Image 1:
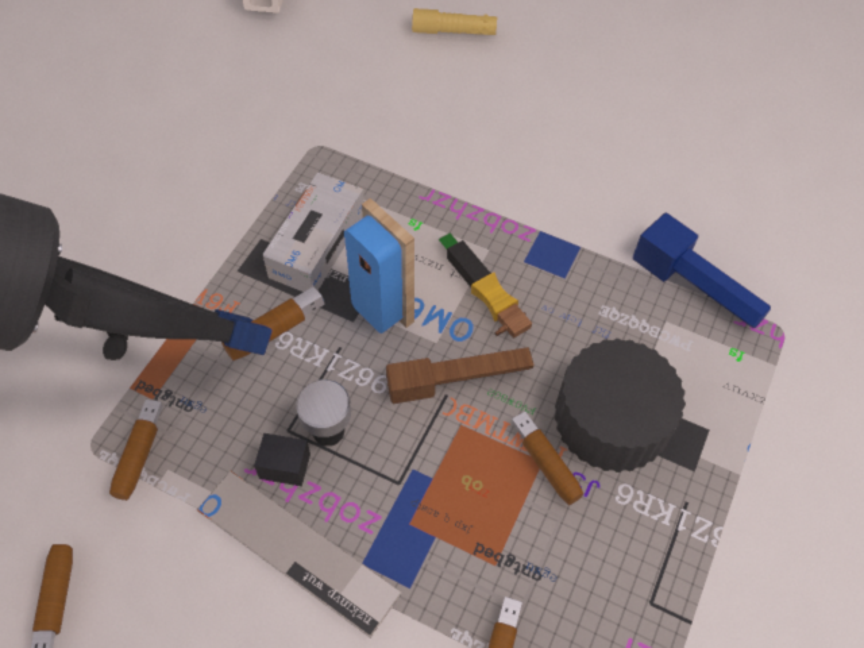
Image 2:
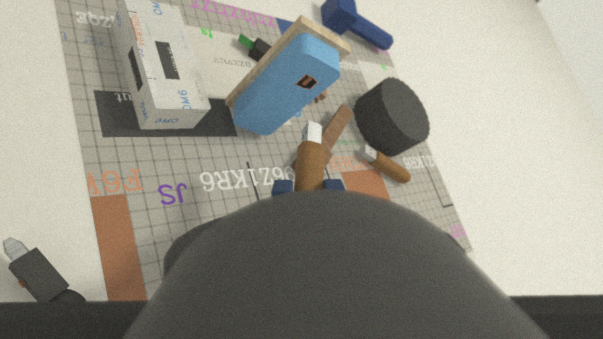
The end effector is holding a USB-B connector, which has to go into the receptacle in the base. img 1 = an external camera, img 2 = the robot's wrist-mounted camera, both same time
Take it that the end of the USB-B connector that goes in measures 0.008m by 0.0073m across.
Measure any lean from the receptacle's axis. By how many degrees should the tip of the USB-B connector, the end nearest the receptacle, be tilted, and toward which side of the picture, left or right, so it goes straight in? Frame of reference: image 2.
4° to the left

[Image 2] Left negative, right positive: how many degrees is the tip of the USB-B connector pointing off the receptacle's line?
4°

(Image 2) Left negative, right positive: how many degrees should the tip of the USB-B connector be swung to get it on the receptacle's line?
-4°

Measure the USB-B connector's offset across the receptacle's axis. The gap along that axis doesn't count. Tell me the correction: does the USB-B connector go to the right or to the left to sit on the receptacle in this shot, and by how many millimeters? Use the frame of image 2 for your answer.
To the left, 1.9 millimeters

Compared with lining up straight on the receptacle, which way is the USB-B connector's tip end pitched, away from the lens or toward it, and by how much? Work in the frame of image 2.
Away from the lens, 3°

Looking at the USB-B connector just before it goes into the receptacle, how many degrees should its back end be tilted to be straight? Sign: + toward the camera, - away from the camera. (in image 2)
-3°

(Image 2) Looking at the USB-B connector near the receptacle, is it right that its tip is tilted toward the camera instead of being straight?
No

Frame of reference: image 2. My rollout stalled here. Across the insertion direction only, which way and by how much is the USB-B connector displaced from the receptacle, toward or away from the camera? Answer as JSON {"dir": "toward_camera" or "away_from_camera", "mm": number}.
{"dir": "toward_camera", "mm": 1.4}

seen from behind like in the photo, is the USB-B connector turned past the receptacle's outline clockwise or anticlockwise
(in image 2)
anticlockwise

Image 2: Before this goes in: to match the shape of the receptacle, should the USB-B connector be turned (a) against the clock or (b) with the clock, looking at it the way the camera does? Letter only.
b
